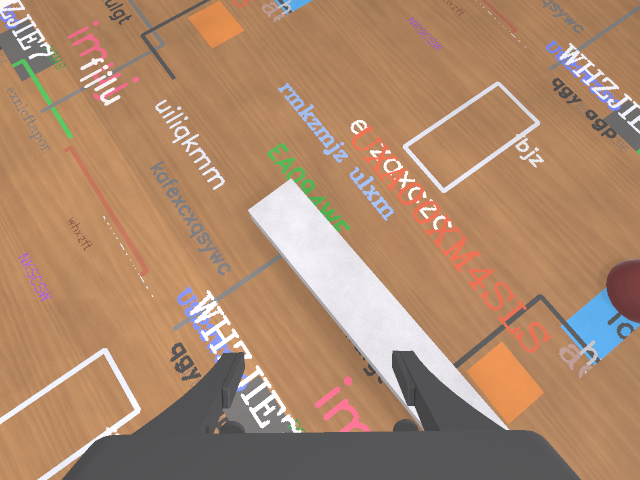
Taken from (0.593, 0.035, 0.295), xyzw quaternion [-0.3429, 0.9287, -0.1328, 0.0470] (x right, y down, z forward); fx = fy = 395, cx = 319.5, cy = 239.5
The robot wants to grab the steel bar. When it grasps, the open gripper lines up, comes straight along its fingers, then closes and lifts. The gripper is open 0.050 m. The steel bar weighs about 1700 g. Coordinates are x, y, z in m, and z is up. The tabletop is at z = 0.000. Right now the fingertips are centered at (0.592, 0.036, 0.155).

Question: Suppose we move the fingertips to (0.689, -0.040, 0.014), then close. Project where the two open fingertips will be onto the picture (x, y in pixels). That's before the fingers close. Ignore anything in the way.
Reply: (254, 193) and (320, 192)

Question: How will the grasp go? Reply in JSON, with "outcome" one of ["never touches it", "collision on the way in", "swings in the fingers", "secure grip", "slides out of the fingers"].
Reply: {"outcome": "slides out of the fingers"}
